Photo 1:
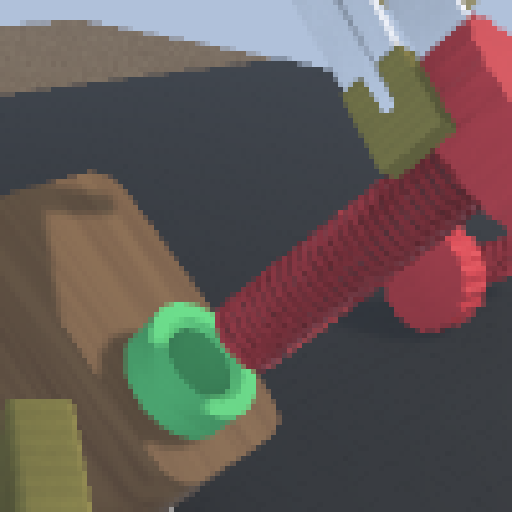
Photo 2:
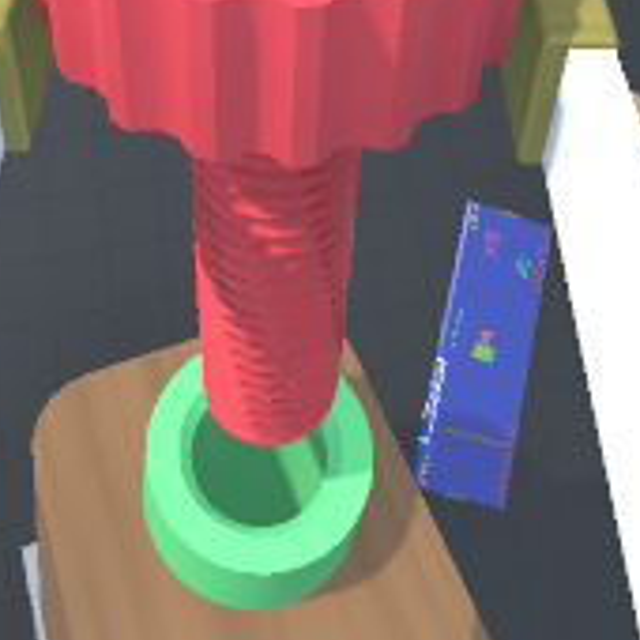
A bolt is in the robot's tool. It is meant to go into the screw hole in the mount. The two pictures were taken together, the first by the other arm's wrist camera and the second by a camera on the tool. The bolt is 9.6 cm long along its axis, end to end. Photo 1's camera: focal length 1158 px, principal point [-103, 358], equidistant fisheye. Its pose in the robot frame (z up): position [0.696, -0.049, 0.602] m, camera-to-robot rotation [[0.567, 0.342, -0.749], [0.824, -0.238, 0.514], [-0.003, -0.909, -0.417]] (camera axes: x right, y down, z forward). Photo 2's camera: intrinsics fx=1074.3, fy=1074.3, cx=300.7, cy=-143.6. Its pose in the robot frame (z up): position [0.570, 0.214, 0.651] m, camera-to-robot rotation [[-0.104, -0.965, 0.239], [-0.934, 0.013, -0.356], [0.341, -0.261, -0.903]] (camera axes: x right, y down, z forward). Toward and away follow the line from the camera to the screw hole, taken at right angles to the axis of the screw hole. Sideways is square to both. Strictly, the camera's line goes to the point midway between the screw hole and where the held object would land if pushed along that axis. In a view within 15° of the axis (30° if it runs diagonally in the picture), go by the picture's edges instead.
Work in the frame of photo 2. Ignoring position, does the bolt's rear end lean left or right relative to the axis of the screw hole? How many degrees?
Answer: left, 5 deg
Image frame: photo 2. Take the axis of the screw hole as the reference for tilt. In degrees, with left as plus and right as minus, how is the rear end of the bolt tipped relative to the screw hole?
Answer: +5°
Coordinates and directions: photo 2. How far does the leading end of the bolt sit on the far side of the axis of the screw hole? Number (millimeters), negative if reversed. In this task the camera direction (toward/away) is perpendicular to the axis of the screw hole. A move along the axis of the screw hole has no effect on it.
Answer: +3
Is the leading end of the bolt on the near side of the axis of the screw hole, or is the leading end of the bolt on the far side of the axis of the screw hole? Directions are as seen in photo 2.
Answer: far side
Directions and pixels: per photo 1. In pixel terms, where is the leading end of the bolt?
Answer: [242, 339]
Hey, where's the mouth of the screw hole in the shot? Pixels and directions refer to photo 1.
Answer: [205, 358]
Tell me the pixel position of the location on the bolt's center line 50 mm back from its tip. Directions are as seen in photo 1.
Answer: [390, 225]
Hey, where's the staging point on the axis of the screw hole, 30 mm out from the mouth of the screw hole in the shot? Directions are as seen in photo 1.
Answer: [279, 294]
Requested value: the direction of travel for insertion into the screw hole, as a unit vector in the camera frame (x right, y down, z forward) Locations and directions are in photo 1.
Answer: [-0.42, 0.51, 0.75]
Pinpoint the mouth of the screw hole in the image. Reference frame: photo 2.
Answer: [260, 445]
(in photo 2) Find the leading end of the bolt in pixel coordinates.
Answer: [270, 379]
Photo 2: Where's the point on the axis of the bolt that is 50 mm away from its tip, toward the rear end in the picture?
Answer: [275, 151]
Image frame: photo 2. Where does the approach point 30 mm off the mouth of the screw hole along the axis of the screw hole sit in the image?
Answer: [283, 334]
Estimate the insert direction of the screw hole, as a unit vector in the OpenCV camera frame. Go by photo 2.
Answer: [-0.12, 0.81, 0.58]
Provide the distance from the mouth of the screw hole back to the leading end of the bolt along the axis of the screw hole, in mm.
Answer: 14 mm
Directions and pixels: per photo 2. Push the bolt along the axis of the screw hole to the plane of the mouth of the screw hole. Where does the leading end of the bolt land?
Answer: [261, 428]
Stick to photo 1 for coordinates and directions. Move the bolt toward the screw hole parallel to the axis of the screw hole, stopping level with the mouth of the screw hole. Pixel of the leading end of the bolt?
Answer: [208, 367]
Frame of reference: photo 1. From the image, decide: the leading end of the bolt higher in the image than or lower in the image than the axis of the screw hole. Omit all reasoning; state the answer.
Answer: lower
